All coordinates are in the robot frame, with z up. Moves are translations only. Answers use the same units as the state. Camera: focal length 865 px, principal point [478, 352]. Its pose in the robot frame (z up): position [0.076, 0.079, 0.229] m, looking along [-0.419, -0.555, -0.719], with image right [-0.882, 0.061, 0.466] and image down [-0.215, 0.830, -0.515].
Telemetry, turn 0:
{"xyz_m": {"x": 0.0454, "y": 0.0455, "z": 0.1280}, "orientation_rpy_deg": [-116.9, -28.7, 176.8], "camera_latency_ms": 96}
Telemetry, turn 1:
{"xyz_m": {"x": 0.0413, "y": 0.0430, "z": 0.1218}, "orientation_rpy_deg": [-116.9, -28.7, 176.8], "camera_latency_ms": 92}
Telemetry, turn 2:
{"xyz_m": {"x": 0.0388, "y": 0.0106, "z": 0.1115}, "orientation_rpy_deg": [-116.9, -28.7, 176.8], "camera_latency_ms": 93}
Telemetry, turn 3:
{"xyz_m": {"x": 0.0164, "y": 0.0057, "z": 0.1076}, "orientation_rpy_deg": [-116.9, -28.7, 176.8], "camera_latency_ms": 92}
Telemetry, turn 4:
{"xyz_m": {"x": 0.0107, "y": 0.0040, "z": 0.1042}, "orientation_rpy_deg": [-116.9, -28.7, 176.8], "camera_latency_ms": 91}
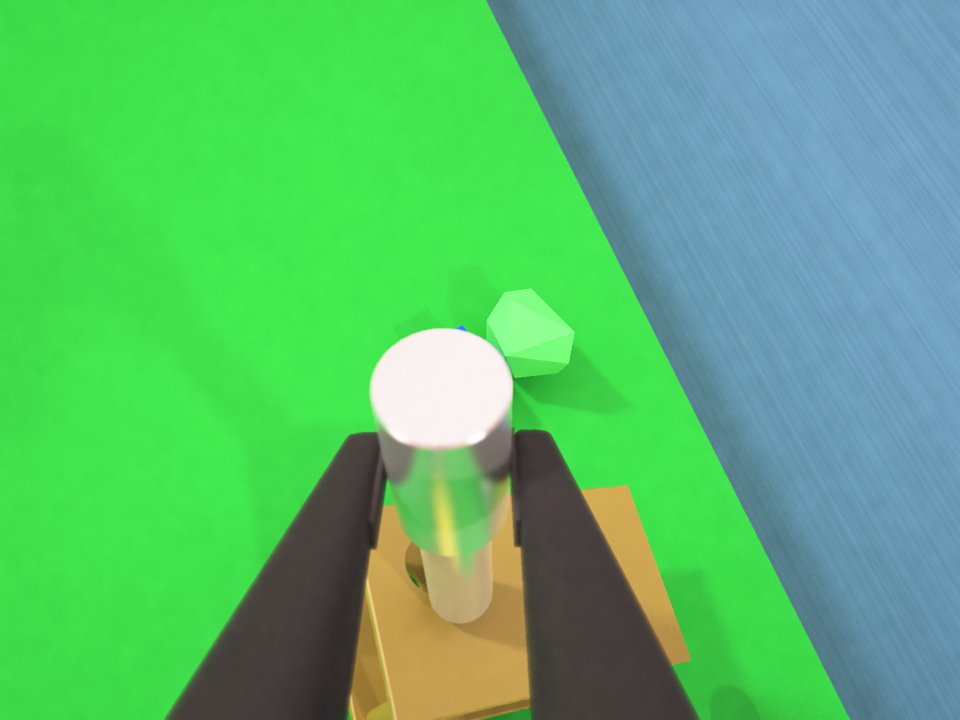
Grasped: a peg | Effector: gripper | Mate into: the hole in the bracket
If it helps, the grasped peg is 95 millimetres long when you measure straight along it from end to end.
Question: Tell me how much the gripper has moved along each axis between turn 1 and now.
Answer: {"x": -0.0306, "y": -0.0390, "z": -0.0176}
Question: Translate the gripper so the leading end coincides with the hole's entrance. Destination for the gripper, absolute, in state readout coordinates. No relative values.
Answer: {"x": 0.0153, "y": -0.0048, "z": 0.0991}
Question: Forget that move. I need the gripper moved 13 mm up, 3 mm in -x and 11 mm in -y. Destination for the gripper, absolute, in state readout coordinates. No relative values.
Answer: {"x": 0.0077, "y": -0.0070, "z": 0.1172}
